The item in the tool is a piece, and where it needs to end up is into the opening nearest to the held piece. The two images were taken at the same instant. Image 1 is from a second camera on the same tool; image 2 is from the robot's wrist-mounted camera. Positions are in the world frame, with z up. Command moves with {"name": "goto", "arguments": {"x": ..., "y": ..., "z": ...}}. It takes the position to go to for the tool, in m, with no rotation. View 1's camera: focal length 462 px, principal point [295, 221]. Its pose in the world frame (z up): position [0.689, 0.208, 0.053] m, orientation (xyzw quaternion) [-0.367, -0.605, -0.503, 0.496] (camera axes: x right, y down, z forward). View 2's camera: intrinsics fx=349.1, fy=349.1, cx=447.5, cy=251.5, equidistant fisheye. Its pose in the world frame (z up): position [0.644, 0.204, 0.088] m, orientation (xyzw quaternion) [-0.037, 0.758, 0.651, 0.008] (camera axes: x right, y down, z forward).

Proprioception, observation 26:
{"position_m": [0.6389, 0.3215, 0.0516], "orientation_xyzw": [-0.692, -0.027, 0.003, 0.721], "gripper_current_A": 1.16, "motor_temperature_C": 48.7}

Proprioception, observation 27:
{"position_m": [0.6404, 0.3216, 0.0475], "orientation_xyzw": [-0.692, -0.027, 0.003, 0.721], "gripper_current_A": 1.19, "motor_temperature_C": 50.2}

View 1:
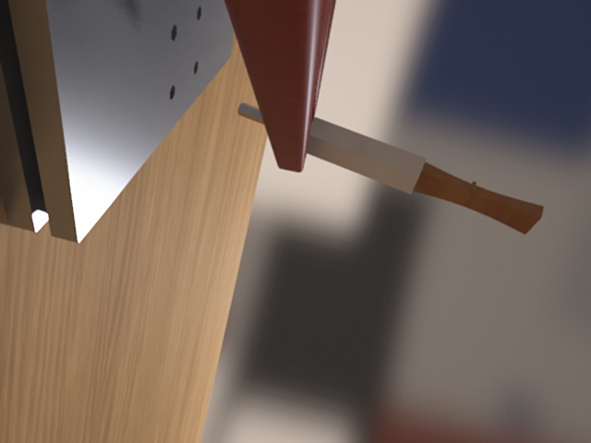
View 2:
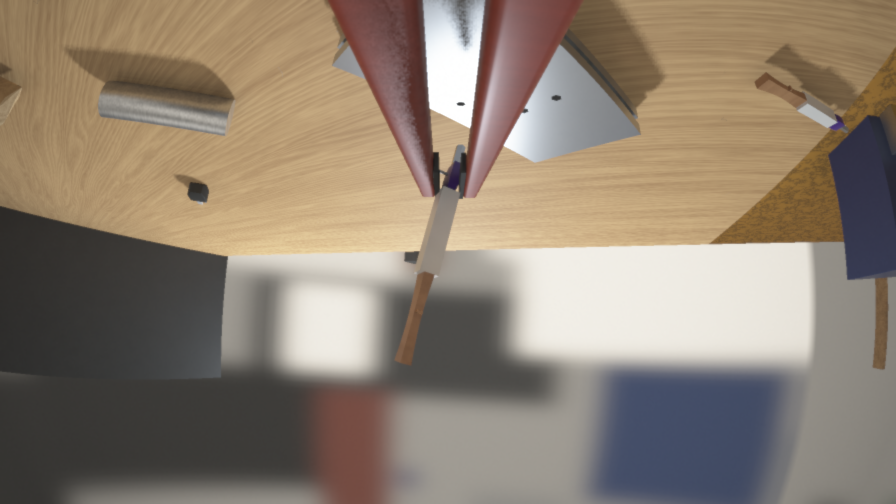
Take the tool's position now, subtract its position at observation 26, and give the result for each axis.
[0.0015, 0.0001, -0.0041]

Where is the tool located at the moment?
[0.6404, 0.3216, 0.0475]

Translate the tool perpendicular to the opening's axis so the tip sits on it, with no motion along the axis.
{"name": "goto", "arguments": {"x": 0.6413, "y": 0.3202, "z": 0.0475}}
